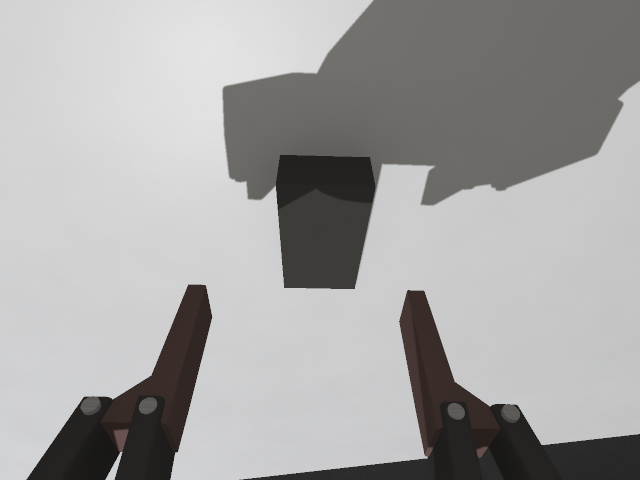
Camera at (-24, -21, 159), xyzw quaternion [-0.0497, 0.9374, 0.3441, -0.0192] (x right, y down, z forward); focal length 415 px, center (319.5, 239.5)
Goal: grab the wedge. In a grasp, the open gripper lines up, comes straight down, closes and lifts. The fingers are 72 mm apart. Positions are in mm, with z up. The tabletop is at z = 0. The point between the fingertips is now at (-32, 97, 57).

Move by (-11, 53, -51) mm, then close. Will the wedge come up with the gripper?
No.

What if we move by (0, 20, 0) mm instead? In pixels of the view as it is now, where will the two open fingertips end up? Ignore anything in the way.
(212, 335) and (391, 339)

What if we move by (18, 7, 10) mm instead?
(154, 331) and (354, 336)

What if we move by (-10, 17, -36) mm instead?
(249, 268) and (403, 272)

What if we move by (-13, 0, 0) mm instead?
(244, 304) and (436, 309)

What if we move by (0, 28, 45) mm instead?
(187, 461) and (404, 465)

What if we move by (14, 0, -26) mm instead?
(186, 252) and (359, 257)

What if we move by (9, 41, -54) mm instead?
(217, 273) and (352, 277)
